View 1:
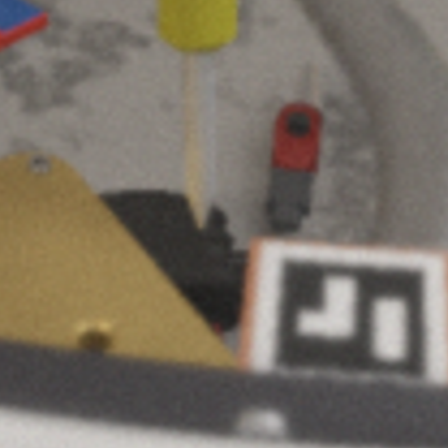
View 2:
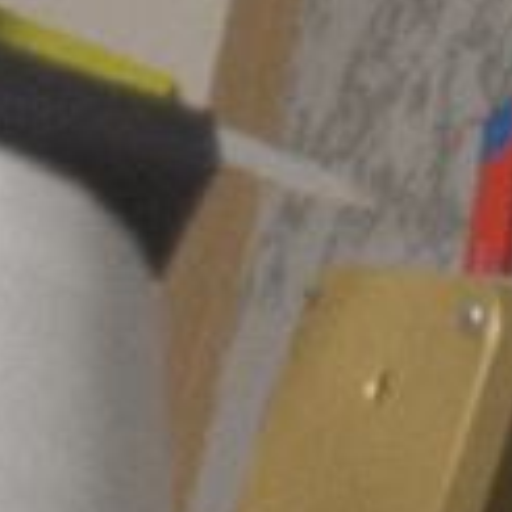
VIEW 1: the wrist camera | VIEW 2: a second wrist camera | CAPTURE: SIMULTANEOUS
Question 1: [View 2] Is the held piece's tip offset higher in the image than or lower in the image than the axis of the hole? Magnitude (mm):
Higher, 24 mm

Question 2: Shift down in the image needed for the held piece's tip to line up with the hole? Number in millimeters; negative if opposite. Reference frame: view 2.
+24

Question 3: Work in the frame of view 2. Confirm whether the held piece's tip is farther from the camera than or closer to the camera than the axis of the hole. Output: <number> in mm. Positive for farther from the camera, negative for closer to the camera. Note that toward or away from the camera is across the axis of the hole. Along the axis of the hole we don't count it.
+11

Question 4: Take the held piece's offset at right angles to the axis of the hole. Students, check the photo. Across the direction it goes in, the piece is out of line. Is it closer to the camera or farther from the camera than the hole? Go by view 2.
Farther

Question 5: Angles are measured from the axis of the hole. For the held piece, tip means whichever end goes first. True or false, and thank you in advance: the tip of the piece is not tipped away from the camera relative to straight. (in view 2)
True

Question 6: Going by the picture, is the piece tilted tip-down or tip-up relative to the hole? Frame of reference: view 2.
tip-down
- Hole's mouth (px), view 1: [94, 337]
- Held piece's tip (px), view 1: [201, 226]
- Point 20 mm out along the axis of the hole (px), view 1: [90, 239]
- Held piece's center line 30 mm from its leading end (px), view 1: [197, 53]
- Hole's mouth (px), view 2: [377, 384]
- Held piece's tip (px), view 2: [376, 204]
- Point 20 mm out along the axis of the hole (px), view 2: [240, 343]
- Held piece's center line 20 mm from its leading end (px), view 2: [246, 153]
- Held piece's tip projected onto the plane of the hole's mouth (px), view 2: [404, 213]
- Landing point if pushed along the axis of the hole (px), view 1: [200, 247]
